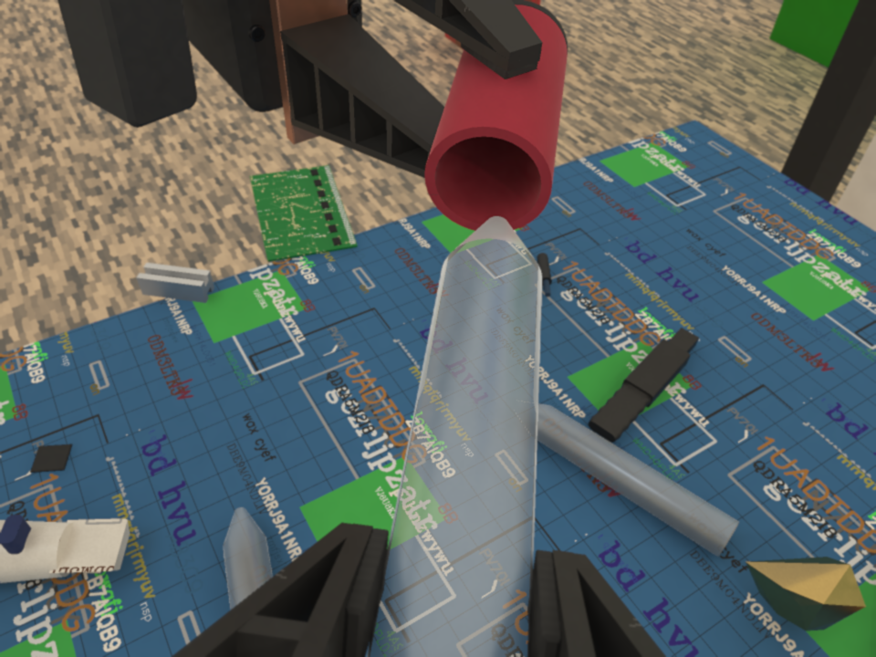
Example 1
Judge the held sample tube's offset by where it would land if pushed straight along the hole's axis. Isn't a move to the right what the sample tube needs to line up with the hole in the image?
No
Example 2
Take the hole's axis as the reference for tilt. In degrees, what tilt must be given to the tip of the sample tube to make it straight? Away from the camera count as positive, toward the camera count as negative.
-4°
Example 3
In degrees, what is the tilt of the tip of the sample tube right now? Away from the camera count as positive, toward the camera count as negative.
+4°
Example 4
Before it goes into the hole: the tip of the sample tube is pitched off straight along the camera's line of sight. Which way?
Away from the lens
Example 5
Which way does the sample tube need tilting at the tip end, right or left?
Right
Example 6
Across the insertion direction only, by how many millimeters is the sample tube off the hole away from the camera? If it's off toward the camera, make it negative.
+3.3 mm
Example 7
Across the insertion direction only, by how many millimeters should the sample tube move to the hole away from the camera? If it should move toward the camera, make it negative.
-3.3 mm
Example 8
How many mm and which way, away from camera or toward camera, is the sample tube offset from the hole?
3.3 mm away from the camera.
